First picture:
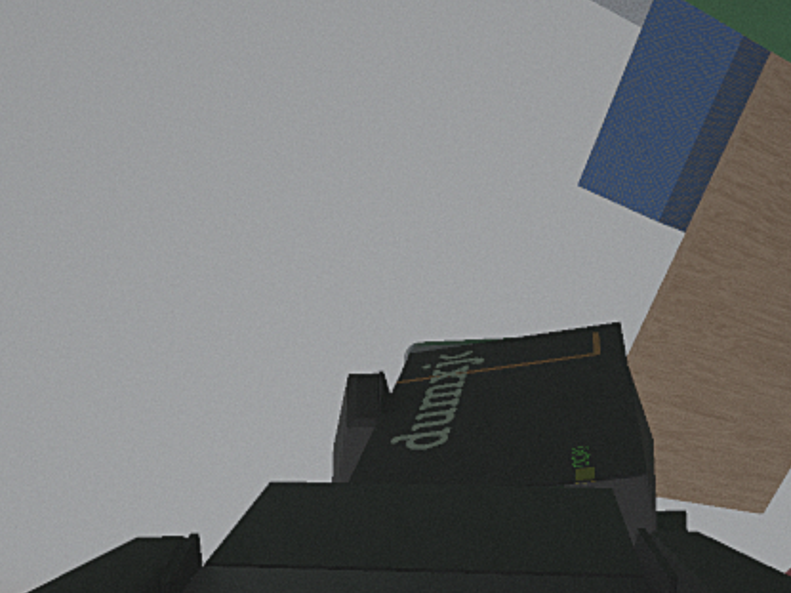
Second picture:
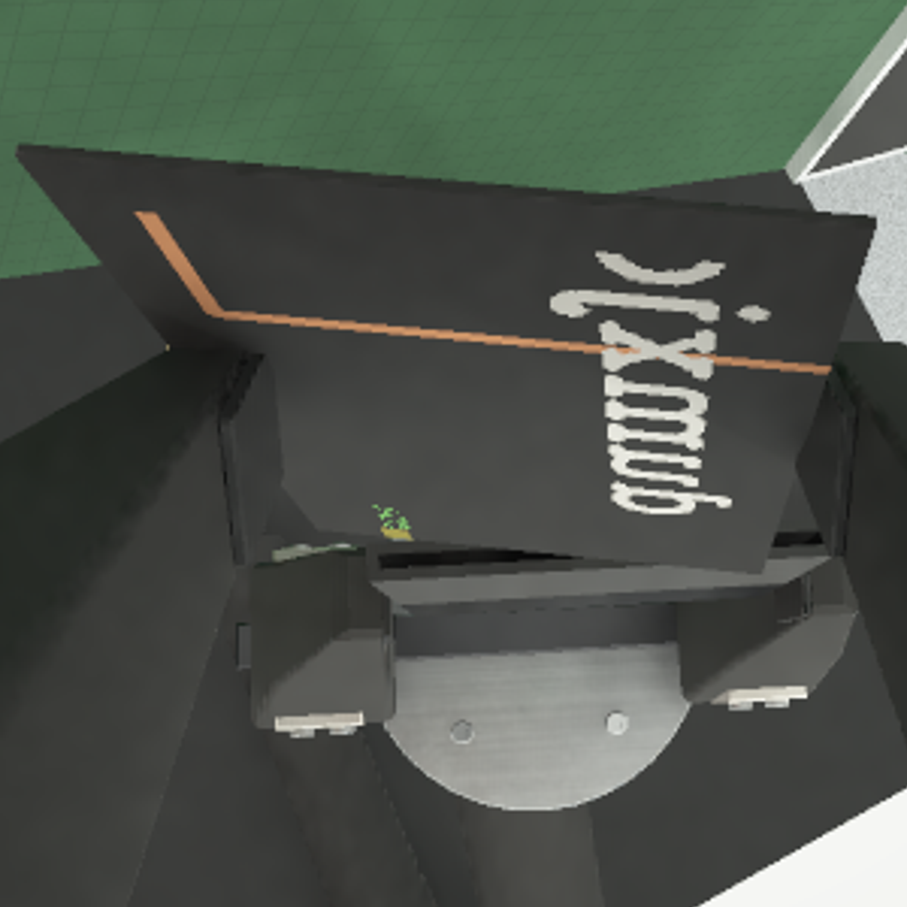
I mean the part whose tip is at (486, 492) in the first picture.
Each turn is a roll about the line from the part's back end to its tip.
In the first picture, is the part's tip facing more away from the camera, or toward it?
toward
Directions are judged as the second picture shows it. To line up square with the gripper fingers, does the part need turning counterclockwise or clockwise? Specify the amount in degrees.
counterclockwise, 7.9°
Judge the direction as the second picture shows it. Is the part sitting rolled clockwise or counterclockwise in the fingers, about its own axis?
clockwise
